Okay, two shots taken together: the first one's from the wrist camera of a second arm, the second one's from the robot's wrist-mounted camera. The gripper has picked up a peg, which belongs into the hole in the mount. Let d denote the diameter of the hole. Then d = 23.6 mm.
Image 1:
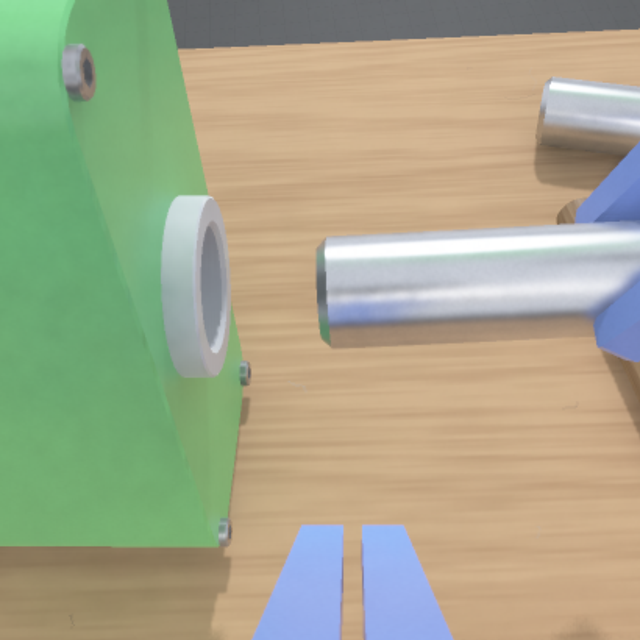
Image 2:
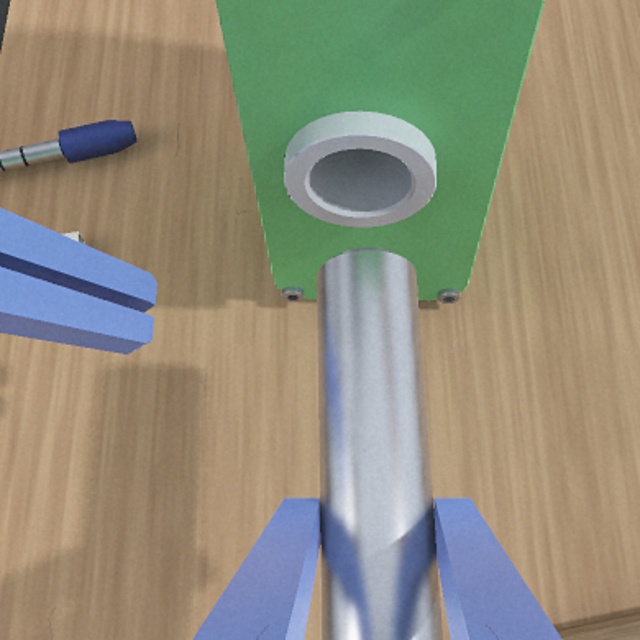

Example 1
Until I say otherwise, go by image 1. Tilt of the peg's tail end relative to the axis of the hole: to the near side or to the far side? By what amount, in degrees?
Far side, 1°
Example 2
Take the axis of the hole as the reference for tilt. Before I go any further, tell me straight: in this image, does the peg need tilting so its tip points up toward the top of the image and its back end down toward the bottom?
Yes
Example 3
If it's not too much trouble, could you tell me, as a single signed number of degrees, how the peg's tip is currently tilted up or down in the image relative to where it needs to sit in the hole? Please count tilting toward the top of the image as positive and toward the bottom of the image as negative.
-2°
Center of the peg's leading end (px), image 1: (319, 293)
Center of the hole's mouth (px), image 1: (214, 287)
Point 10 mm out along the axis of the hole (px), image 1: (266, 287)
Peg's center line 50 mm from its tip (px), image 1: (574, 280)
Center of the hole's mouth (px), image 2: (360, 185)
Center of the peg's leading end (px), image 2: (366, 269)
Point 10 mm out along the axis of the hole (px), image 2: (360, 222)
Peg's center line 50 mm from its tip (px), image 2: (376, 488)
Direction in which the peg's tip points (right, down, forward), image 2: [-0.04, -0.92, 0.39]
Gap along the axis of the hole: 20.1 mm
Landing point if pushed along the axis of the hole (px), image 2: (366, 194)
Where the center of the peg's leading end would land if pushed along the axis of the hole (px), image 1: (218, 294)
